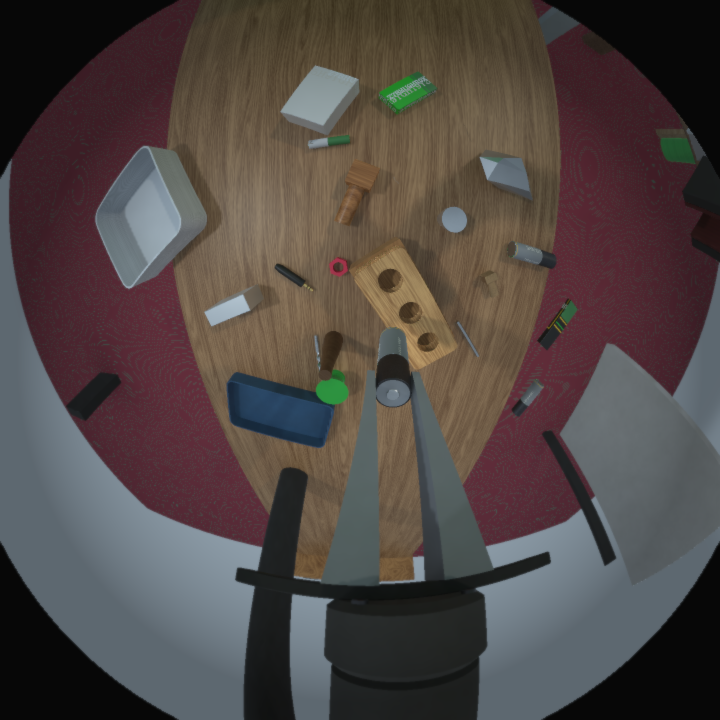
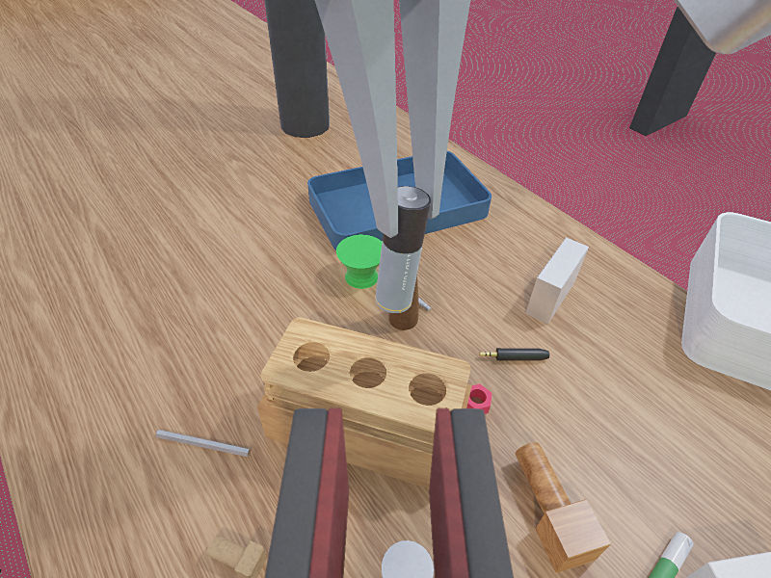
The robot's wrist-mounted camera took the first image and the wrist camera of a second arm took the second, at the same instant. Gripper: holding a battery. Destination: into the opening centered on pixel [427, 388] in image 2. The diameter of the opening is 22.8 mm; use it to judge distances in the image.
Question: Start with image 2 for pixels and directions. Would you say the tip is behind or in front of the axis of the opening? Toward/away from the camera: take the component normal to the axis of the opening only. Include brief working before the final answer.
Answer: Image 2: tip at (393, 300), opening at (427, 388)
Image 1: tip at (392, 338), opening at (390, 281)
Let g be the gap along the axis, d the offset away from image 2's camera, and s the offset to the right in image 2
s ≈ -24.9 mm
In image 2 it looks 45.5 mm out along the axis: 0.56 g + 0.83 d + 0.06 s = 45.5
In image 1 it looks -15.1 mm across the axis (right is positive): -0.93 d - 0.36 s = -15.1
Solving: g = 45.6 mm, d = 25.9 mm
So: behind
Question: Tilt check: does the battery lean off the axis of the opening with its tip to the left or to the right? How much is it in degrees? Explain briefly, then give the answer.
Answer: Tip at (393, 300)
50 mm back along its center line: (404, 230)
If it were straight, that would be at (396, 233)
The difference has a component of 6.9 px to the right
At about 1.97 px/mm, that's 6.9 / 1.97 = 3.5 mm
Its rear end leans asin(3.5 / 50) = 4° that way, so its tip points to the left
So: left, 4°
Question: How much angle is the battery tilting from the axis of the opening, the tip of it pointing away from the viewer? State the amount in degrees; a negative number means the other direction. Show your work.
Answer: If it were straight, the battery would be seen about 43° from end-on
It's seen about 46° from end-on
Its rear end leans 46 - 43 = 3° away from the viewer, so its tip points toward the viewer
So: -3
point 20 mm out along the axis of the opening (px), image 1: (392, 286)
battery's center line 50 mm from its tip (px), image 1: (393, 373)
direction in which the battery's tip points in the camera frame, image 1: [0.11, -0.51, 0.85]
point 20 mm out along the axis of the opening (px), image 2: (430, 368)
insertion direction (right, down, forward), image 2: [-0.03, 0.70, 0.71]
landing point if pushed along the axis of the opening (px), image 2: (390, 349)
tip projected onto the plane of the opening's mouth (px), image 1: (388, 317)
